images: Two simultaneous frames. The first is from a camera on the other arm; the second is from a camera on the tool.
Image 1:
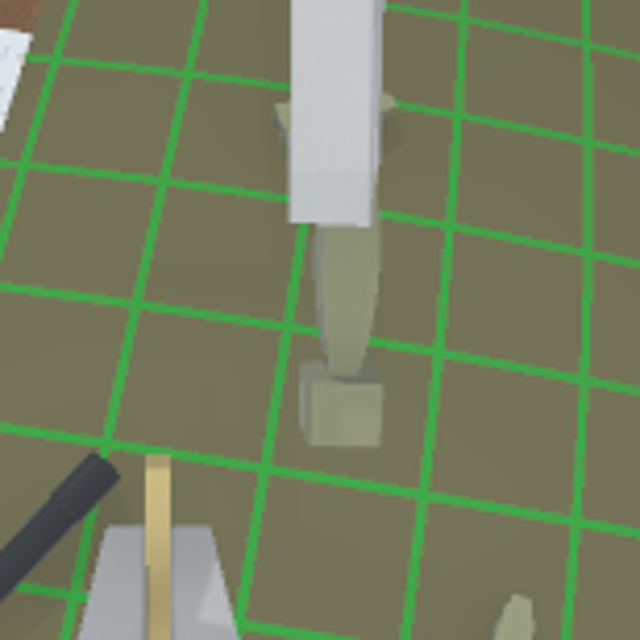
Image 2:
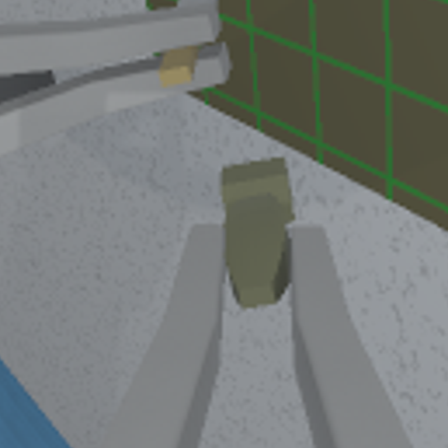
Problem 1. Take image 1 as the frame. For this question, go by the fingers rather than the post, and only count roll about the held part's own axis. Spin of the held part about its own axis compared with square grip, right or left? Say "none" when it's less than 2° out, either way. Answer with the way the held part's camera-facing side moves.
Right

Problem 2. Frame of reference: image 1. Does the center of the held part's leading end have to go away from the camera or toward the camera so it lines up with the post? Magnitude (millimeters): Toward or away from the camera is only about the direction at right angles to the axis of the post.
Toward, 11 mm

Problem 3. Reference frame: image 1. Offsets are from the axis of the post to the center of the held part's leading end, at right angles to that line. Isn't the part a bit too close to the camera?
No

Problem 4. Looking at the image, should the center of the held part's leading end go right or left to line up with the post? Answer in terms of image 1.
Left
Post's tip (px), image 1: (158, 461)
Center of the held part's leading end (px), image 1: (338, 434)
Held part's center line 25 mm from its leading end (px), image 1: (346, 238)
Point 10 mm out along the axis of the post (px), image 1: (158, 380)
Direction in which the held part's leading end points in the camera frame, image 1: [0.00, 0.92, 0.38]
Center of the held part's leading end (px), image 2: (257, 184)
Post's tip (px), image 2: (174, 76)
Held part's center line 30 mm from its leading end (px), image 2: (257, 266)
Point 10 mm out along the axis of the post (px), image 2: (168, 96)
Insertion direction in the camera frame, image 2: [0.03, -0.47, 0.88]
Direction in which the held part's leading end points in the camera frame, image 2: [0.01, -0.46, 0.89]
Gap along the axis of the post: 0 mm
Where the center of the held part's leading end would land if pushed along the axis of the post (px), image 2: (257, 183)
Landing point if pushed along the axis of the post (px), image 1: (338, 437)

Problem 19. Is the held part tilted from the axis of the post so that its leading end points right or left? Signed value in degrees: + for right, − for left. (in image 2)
-1
